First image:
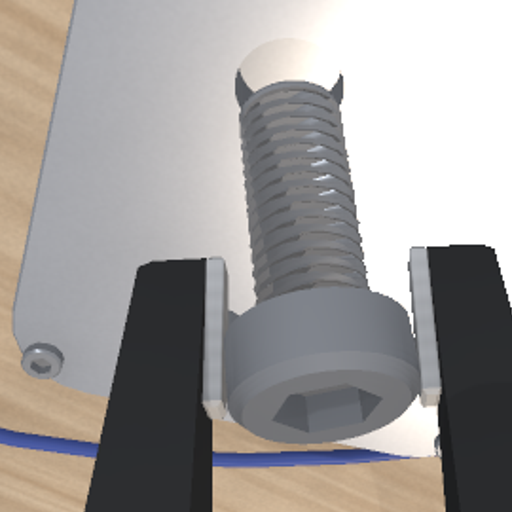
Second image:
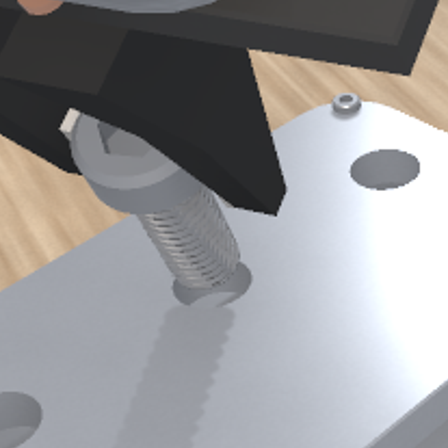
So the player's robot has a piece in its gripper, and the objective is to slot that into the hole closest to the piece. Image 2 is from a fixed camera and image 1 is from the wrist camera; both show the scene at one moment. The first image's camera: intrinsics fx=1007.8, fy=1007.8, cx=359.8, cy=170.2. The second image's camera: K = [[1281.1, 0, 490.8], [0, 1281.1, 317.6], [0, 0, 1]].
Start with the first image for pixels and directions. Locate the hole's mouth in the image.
(289,88)
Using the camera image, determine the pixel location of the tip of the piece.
(289,112)
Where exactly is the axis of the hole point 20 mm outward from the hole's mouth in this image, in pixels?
(287,177)
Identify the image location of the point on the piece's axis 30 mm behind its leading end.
(318,341)
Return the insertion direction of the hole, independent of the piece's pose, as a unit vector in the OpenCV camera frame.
[-0.05, -0.53, 0.85]
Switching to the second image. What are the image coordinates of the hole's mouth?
(212,282)
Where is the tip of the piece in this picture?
(205,260)
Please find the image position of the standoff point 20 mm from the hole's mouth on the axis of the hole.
(190,184)
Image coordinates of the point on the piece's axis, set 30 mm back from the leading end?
(149,157)
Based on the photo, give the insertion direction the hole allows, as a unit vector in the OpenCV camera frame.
[0.03, 0.75, 0.66]
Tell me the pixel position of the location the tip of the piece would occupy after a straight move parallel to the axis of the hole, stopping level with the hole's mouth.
(211,284)
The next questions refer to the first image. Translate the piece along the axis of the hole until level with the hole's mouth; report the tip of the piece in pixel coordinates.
(290,91)
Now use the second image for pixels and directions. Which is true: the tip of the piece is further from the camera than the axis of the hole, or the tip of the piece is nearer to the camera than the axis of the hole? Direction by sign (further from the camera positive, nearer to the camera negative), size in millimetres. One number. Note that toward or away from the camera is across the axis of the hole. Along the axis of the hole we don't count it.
-0.4
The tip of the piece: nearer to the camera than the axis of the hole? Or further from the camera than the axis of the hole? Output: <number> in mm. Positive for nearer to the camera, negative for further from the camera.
0.4
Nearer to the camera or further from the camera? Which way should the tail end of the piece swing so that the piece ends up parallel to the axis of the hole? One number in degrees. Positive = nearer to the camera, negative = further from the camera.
-20
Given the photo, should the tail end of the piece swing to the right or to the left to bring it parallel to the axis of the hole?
Right
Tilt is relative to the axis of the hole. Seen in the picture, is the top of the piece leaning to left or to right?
left
